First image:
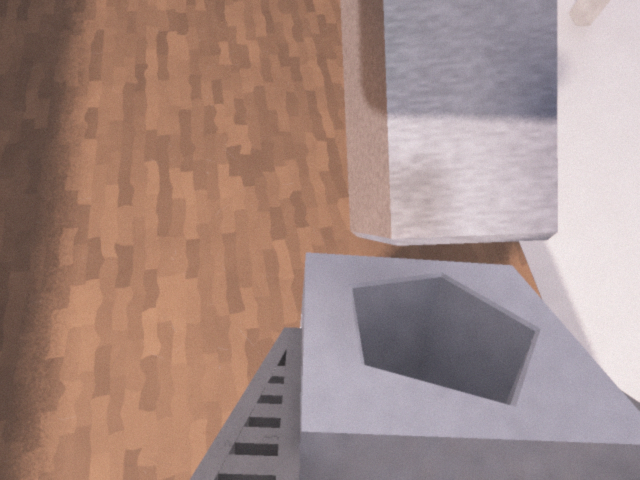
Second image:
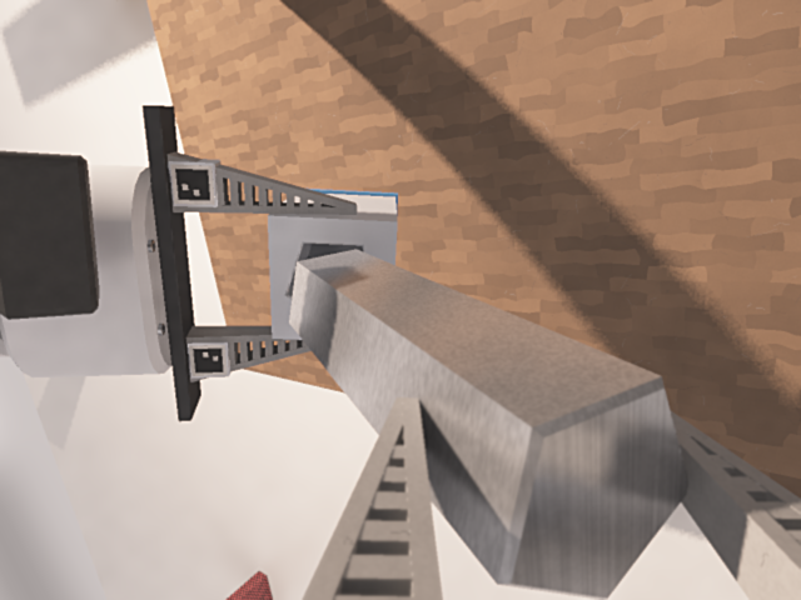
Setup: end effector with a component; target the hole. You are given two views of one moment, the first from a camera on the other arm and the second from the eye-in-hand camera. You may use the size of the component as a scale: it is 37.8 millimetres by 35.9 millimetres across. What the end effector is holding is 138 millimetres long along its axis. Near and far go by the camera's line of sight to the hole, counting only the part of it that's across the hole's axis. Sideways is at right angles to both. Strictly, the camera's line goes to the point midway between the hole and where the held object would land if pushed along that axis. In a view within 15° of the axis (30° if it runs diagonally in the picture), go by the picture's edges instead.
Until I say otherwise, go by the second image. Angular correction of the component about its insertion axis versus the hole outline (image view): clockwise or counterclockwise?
clockwise

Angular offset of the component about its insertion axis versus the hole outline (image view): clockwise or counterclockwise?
counterclockwise

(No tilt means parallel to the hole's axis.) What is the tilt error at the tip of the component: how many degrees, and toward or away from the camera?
13.1° away from the camera

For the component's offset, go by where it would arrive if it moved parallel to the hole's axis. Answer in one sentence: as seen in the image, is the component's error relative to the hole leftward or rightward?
Its error is rightward.

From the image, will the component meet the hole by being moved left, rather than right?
Yes

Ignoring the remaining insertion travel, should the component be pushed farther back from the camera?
Yes.

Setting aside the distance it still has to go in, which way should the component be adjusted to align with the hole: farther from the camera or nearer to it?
Farther

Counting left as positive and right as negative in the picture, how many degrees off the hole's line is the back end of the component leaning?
-19.5°
